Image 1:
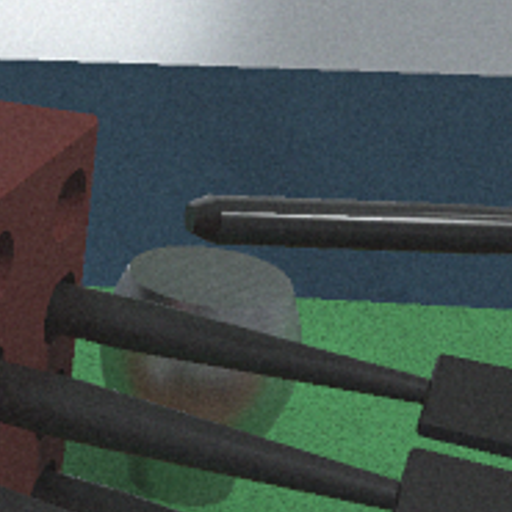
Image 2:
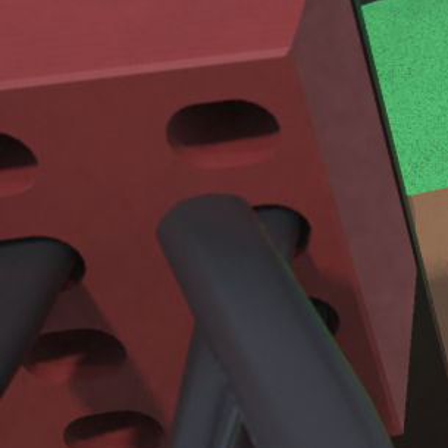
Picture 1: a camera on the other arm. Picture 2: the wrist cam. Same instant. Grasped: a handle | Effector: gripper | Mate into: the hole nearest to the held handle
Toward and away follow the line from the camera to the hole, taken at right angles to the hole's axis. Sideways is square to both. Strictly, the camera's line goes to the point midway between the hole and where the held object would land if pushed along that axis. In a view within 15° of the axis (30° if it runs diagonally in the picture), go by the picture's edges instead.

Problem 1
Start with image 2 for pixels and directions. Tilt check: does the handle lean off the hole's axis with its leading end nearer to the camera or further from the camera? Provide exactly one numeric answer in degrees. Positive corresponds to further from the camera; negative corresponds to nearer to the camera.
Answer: 14

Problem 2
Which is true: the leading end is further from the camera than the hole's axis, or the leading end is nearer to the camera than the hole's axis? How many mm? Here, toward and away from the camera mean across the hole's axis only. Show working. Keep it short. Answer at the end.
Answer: Image 2: leading end at (197, 210), hole at (224, 134)
Image 1: leading end at (189, 218), hole at (70, 205)
Let g be the gap along the axis, d the offset away from image 2's camera, and s the offset to the right in image 2
s ≈ 0.1 mm
In image 2 it looks 11.8 mm out along the axis: 0.59 g + 0.81 d = 11.8
In image 1 it looks 21.7 mm out along the axis: 0.96 g - 0.05 d + 0.27 s = 21.7
Solving: g = 22.5 mm, d = -1.8 mm
Final answer: 1.8 mm nearer

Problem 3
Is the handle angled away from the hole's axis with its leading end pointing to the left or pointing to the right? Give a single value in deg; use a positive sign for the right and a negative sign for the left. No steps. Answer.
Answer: -23

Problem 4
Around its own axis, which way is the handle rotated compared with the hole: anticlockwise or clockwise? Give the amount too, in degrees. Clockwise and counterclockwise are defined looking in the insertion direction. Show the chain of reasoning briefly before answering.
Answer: Across its leading end, its midline runs from (168, 217) to (225, 203)
Matched to the hole, that would run from (169, 221) to (224, 199)
So it's rolled about 10° clockwise
Final answer: 10° clockwise
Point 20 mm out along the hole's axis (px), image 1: (173, 224)
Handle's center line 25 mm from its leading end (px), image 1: (327, 223)
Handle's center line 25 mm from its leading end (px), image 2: (248, 303)
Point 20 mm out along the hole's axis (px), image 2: (197, 208)
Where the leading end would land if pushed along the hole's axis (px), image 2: (228, 126)
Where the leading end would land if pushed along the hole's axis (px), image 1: (72, 196)

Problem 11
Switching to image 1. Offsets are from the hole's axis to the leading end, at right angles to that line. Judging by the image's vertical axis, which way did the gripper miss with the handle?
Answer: Up
